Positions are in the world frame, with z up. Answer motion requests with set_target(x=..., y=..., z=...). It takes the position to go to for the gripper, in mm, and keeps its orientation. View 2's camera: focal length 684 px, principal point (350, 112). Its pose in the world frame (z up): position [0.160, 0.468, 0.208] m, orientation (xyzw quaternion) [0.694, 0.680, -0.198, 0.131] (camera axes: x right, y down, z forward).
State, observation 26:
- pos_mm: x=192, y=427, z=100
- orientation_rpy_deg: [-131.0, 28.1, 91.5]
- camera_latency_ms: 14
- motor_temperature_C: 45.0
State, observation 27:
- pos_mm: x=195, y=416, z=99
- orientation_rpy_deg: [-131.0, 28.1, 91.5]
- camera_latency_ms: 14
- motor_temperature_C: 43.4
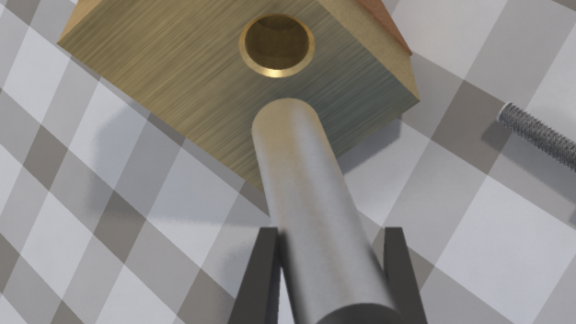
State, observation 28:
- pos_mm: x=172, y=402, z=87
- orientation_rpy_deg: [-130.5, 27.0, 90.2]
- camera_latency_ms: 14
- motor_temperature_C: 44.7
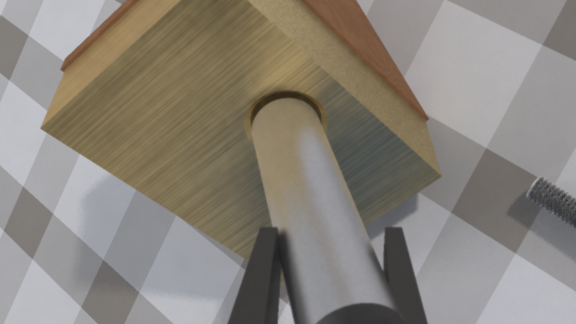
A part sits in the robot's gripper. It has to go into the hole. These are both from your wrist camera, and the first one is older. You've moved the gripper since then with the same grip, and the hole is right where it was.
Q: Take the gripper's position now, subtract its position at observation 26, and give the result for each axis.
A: x=-20, y=-25, z=-13
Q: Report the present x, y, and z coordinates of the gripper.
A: x=172, y=402, z=87
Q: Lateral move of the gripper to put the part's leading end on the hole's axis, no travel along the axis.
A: set_target(x=173, y=402, z=86)
